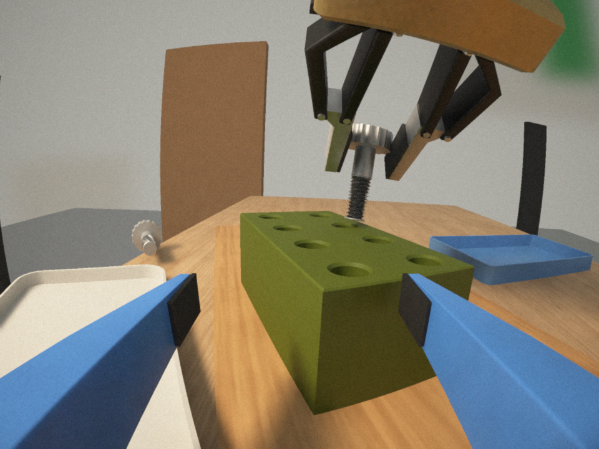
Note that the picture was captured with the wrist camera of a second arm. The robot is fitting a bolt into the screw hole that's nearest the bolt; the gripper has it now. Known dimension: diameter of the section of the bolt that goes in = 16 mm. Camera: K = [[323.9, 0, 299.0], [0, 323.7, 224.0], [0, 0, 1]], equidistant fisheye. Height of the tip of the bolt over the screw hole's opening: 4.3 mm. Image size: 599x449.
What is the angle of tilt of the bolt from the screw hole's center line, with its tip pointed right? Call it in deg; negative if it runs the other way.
-6
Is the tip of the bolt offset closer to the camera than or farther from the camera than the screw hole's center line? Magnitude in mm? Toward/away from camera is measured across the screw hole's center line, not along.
Hard to tell from this view: somewhere between 2.0 mm closer and 15.0 mm farther. A closer look or another angle would help.
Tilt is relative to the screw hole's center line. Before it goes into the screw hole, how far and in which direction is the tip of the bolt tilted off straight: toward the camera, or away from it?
8° toward the camera
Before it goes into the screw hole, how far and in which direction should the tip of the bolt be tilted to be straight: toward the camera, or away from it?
8° away from the camera
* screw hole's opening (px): [344, 225]
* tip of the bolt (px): [354, 219]
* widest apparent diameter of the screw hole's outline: 23 px
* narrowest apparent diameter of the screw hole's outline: 4 px
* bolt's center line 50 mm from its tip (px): [365, 154]
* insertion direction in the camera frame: [-0.03, 0.98, 0.20]
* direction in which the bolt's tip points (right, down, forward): [-0.16, 0.98, 0.07]
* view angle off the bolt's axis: 88°
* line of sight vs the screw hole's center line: 79°
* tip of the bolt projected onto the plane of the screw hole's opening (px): [354, 225]
